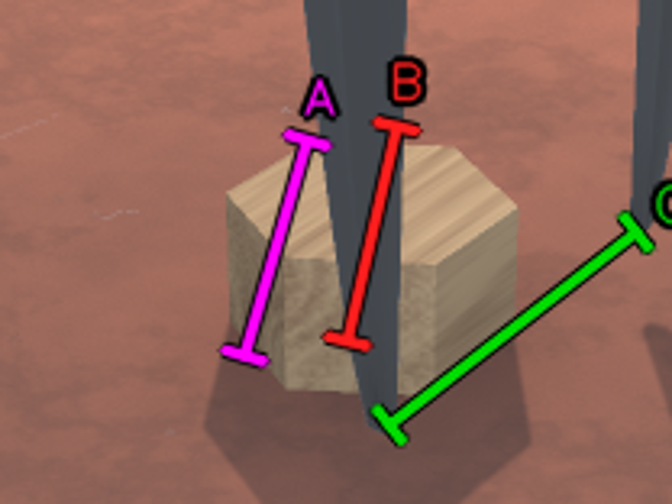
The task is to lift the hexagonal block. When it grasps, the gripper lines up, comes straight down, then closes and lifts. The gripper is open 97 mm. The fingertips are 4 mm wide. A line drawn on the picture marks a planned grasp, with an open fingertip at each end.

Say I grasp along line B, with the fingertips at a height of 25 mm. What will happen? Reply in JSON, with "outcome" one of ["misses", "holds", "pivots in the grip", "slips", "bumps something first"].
{"outcome": "holds"}
